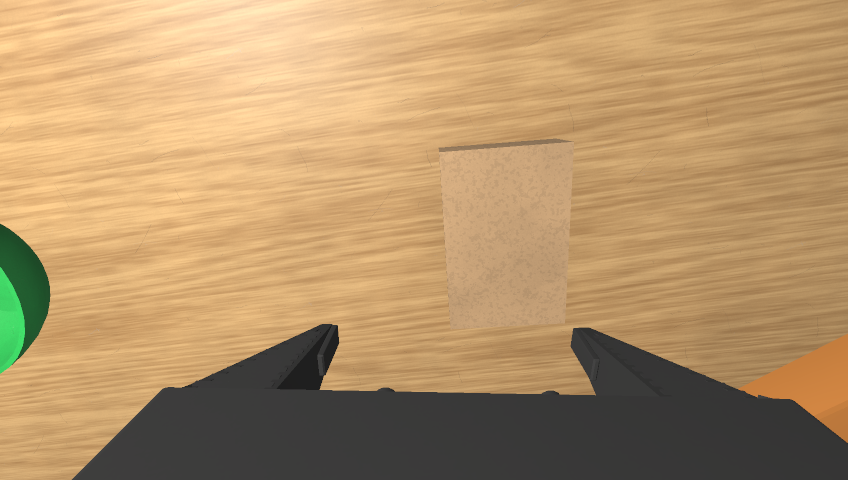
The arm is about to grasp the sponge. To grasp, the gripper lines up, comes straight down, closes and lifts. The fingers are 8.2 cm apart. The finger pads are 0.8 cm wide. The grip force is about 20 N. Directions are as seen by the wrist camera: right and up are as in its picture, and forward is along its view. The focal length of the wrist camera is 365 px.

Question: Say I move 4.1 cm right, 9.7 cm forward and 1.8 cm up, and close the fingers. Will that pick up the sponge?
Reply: Yes

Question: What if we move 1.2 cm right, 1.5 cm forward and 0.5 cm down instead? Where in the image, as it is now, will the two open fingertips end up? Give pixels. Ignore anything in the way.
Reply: (378, 337) and (587, 340)

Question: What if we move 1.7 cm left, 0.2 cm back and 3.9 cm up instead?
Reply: (289, 224) and (524, 225)

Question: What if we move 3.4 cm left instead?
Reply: (243, 333) and (474, 336)

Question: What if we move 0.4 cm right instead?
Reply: (351, 333) and (584, 336)

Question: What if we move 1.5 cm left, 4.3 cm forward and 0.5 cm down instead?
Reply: (329, 321) and (503, 324)

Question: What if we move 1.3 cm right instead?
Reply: (376, 333) and (609, 336)

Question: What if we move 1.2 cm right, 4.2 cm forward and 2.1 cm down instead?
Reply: (385, 355) and (561, 358)

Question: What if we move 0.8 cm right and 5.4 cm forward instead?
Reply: (379, 306) and (543, 308)
